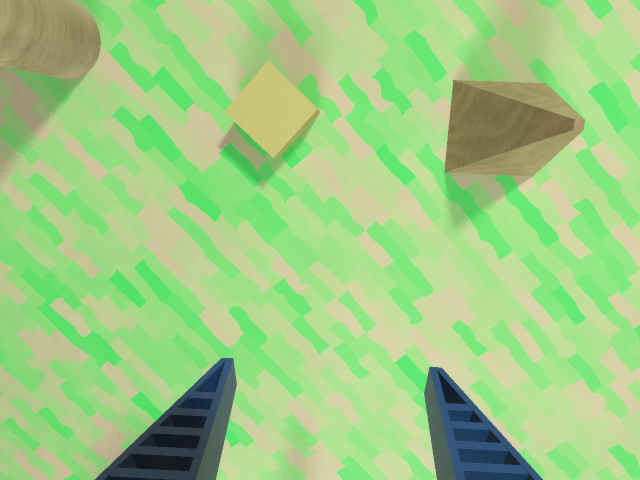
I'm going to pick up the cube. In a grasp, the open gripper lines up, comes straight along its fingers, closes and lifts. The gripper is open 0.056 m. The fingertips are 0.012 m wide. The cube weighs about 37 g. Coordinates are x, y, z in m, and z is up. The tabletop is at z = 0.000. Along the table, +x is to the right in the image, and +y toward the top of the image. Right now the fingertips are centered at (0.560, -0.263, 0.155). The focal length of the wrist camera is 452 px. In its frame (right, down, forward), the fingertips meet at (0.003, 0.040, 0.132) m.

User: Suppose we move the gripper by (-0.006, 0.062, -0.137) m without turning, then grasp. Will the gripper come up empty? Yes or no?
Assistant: Yes

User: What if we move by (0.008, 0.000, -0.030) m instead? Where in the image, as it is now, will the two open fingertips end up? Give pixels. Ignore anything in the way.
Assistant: (276, 330) and (434, 336)

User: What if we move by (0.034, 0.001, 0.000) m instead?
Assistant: (349, 371) and (544, 379)
